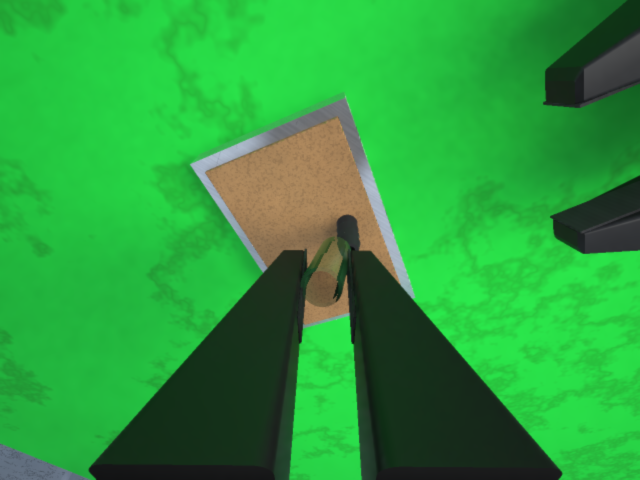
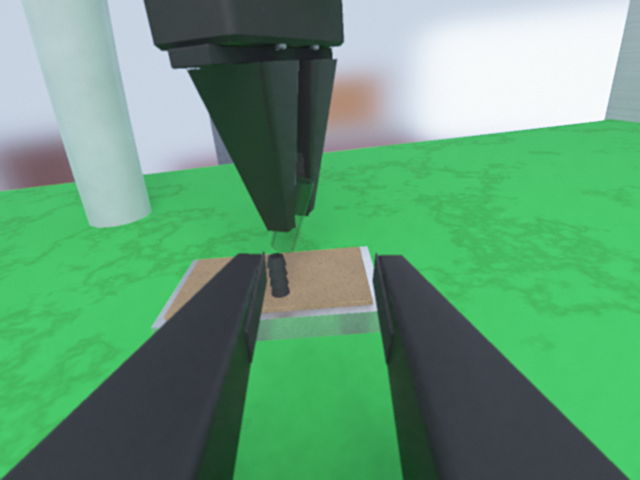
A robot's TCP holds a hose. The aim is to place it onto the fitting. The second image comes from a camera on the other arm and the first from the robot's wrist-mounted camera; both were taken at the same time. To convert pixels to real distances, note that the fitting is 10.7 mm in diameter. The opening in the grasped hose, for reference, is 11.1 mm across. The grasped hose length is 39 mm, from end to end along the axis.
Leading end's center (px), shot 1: (335, 251)
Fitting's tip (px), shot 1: (349, 251)
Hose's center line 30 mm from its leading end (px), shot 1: (325, 277)
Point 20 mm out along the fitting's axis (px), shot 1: (351, 281)
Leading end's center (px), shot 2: (282, 247)
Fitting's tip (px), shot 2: (275, 256)
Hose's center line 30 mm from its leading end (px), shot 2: (296, 196)
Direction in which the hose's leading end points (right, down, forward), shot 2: [-0.28, 0.88, 0.39]
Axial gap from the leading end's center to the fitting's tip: 2.5 mm
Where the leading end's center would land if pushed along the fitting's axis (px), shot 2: (283, 251)
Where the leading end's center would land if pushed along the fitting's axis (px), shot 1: (335, 248)
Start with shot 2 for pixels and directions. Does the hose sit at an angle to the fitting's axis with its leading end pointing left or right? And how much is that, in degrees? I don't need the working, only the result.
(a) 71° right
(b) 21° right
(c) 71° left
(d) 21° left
d
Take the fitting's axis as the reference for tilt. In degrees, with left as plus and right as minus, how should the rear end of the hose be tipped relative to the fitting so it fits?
+21°
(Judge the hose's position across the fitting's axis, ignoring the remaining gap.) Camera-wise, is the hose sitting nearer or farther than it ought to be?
farther
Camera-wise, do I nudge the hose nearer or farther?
nearer
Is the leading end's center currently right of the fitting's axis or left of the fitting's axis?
Right
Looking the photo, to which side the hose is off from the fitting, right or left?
Right
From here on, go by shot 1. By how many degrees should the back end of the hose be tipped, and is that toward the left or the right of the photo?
6°, toward the right.
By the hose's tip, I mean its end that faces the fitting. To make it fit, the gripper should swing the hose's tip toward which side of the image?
Left
